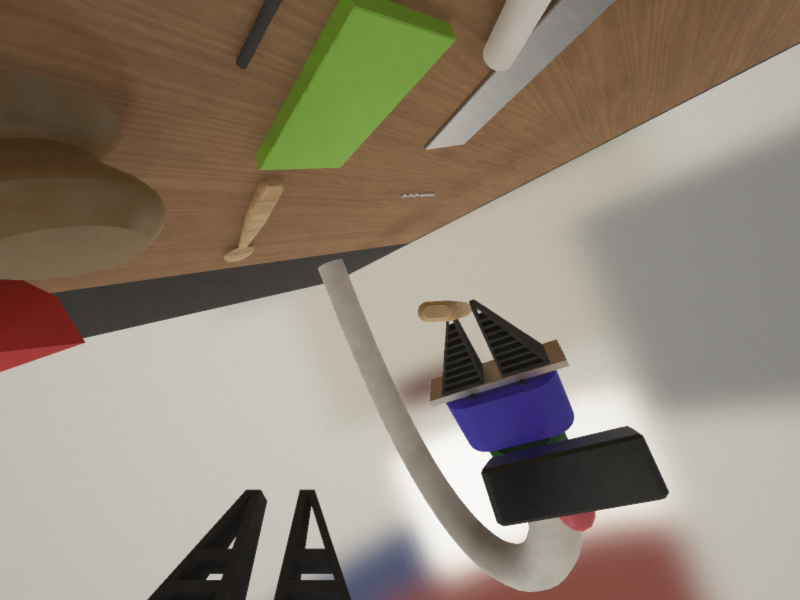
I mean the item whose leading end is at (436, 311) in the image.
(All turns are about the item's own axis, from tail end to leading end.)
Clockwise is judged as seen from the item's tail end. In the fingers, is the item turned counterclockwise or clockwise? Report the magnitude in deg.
counterclockwise, 18°
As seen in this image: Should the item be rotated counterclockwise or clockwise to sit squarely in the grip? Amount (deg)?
counterclockwise, 18°
